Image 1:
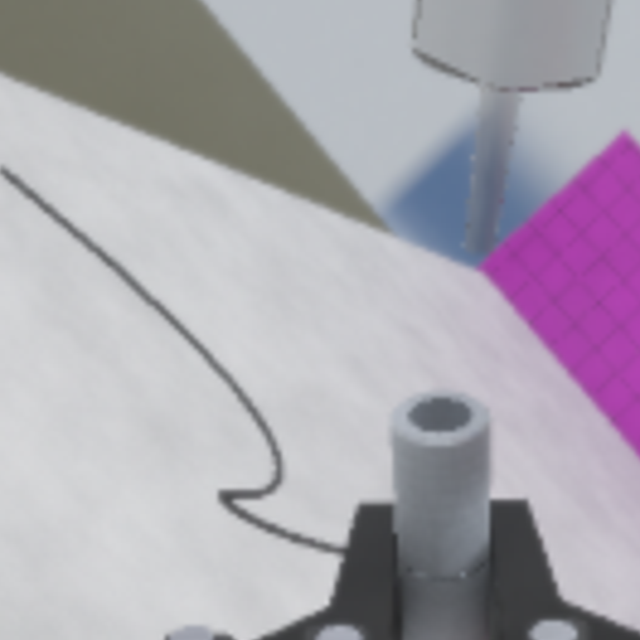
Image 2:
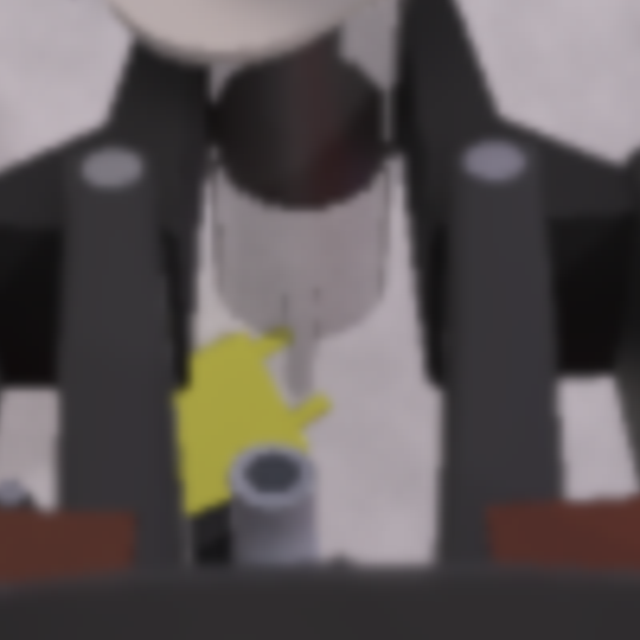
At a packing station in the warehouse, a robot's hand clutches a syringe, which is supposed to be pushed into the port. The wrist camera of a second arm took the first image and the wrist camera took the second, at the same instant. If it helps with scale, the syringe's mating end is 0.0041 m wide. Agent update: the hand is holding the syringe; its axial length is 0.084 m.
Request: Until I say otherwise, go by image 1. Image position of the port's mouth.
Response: (440, 414)
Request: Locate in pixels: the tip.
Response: (479, 247)
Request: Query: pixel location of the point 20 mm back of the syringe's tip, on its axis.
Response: (504, 71)
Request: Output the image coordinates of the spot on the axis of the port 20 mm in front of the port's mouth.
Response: (436, 254)
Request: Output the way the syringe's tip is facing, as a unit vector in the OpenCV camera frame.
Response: [-0.12, 0.87, 0.48]
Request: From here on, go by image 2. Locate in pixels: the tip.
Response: (299, 385)
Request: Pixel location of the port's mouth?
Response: (272, 473)
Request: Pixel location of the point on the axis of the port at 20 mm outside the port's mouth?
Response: (267, 369)
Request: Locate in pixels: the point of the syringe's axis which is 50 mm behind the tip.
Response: (301, 87)
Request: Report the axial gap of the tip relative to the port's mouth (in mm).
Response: 20.1 mm
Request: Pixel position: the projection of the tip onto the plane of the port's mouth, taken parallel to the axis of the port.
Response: (302, 488)
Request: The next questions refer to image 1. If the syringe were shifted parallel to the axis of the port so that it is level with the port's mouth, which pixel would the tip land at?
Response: (480, 407)
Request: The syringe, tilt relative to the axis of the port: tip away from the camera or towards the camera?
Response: away
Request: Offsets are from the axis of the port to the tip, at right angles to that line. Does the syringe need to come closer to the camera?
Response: Yes.
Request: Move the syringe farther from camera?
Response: No
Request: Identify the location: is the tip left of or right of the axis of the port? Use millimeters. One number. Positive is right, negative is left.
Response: +4.6
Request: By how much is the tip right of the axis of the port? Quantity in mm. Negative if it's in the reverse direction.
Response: +4.6
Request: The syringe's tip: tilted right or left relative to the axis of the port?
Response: left
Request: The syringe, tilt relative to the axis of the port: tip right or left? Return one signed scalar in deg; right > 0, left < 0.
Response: -7
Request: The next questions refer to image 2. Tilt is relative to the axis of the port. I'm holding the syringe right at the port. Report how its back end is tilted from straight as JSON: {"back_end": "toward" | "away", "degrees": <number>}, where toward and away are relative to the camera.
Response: {"back_end": "toward", "degrees": 8}
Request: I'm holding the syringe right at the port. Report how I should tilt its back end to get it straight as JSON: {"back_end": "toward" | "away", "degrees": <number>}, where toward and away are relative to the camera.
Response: {"back_end": "away", "degrees": 8}
